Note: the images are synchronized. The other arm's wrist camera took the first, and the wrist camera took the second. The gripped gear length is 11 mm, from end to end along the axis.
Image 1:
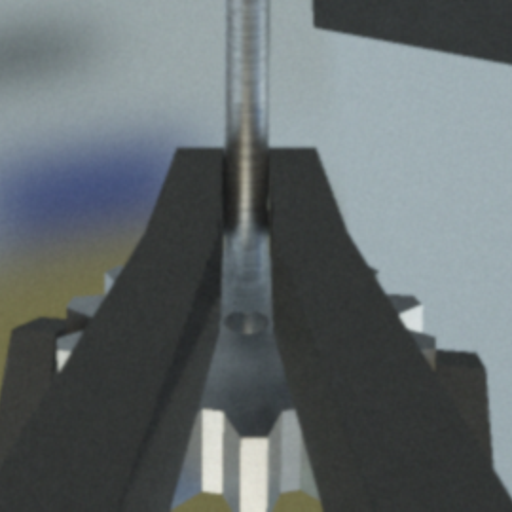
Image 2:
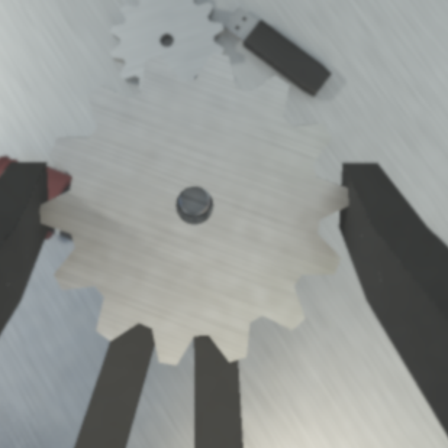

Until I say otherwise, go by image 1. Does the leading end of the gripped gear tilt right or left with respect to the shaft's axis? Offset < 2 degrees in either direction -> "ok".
ok
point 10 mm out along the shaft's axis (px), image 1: (246, 366)
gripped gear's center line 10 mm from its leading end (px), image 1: (245, 387)
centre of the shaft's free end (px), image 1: (246, 303)
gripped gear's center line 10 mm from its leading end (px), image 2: (194, 205)
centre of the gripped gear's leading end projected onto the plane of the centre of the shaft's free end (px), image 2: (194, 198)
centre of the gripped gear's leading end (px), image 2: (194, 199)
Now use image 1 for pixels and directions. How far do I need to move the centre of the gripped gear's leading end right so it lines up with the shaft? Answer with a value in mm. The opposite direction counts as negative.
0.0
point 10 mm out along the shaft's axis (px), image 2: (194, 200)
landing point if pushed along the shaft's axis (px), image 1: (246, 303)
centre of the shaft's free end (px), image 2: (194, 199)
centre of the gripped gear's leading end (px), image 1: (246, 321)
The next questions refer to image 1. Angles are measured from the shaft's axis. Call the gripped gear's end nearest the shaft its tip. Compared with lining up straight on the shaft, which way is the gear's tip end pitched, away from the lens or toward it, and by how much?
Away from the lens, 5°
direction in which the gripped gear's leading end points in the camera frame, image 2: [-0.01, 0.12, 0.99]
